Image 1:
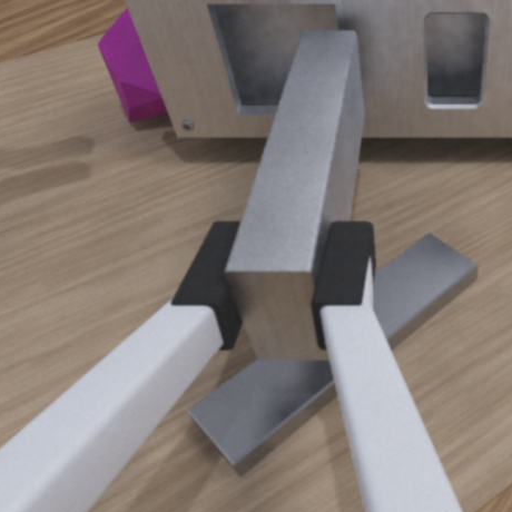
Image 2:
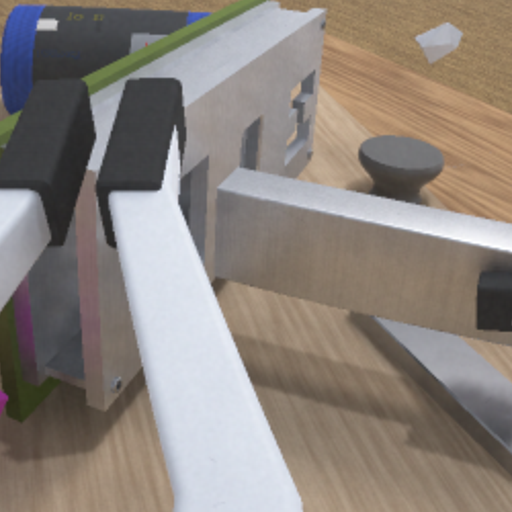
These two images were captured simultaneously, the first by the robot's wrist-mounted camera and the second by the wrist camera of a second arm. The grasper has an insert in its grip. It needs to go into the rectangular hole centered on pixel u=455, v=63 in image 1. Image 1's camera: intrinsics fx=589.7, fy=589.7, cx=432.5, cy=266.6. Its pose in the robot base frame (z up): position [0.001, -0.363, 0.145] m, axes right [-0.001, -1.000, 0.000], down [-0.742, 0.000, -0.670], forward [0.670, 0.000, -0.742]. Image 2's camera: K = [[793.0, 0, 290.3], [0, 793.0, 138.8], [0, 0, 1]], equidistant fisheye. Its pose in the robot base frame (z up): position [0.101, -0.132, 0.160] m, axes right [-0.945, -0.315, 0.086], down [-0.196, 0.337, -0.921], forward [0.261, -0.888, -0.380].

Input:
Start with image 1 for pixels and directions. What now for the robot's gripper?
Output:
Move the insert 39.4 mm right and 5.2 mm to the near side. Then guide it straight in.
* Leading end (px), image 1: (334, 76)
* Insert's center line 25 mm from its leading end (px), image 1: (325, 119)
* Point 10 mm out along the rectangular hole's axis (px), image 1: (456, 79)
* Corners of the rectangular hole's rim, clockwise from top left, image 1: (426, 15), (487, 15), (480, 105), (427, 106)
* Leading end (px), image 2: (226, 222)
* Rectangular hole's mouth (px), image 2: (250, 167)
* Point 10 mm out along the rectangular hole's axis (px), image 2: (276, 173)
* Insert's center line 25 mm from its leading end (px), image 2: (303, 240)
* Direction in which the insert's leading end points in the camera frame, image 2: [-0.95, -0.19, 0.27]
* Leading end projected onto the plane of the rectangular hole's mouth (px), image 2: (203, 216)
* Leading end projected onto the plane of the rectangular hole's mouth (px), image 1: (337, 64)

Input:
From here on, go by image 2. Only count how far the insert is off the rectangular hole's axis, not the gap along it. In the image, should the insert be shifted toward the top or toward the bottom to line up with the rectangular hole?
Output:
Toward the top

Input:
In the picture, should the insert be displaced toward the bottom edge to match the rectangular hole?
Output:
No
